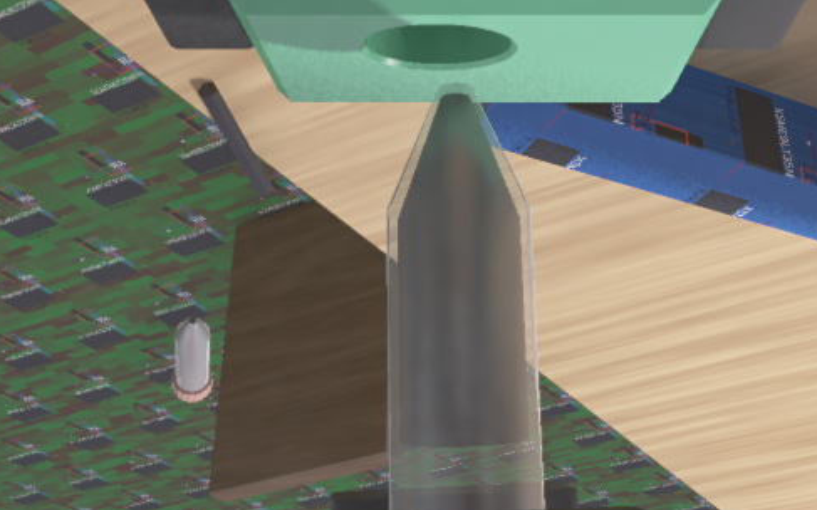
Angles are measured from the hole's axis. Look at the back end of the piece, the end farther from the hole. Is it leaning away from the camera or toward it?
Toward it
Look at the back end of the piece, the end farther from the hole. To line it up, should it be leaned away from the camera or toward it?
Away
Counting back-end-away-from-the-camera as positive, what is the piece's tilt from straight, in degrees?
-5 degrees
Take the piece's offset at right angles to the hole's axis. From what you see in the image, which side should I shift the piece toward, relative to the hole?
The left
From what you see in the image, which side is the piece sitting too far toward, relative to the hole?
The right
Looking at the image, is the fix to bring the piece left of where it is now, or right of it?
The fix is to bring it left.
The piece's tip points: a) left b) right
a
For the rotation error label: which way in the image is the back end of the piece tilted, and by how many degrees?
Right, 2°
